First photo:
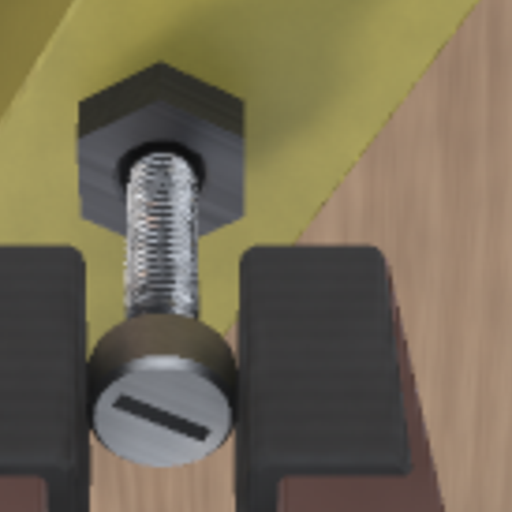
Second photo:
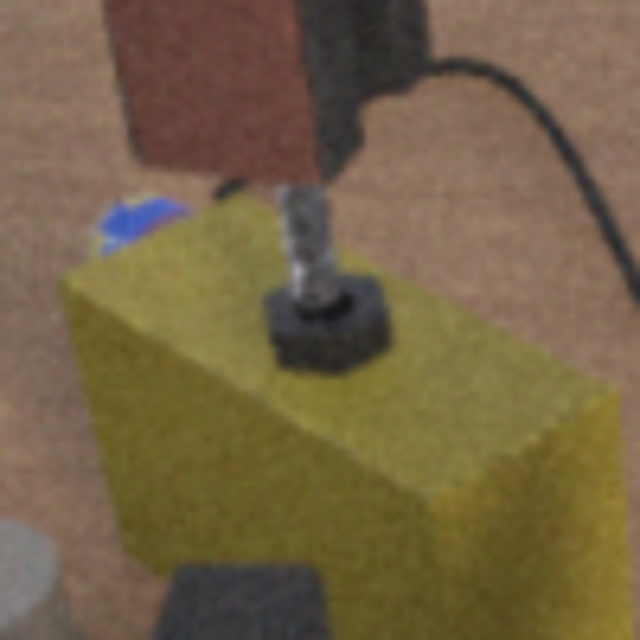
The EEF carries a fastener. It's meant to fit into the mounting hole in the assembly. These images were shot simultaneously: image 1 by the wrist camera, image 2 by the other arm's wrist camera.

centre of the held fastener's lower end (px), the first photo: (162, 179)
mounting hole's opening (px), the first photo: (161, 179)
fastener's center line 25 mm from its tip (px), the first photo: (162, 374)
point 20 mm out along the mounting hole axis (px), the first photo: (157, 330)
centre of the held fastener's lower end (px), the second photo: (316, 292)
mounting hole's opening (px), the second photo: (325, 302)
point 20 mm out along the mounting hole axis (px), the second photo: (302, 155)
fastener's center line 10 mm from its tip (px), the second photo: (306, 219)
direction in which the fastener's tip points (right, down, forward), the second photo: [0.02, 0.79, 0.61]
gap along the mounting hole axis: 1 mm
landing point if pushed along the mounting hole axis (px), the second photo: (318, 301)
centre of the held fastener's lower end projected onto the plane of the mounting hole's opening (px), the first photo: (162, 170)
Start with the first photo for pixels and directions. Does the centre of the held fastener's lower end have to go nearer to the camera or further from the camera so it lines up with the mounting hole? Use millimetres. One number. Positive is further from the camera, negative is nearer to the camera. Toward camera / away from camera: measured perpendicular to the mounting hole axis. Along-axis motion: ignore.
1
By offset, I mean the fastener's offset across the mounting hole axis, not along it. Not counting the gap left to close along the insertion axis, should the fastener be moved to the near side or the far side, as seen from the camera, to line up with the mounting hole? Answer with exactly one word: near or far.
far
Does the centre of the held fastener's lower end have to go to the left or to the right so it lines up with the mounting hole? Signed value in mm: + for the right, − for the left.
0
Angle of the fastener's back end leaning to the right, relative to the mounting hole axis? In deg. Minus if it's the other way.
1
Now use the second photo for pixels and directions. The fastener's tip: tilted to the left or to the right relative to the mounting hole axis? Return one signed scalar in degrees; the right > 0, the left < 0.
0
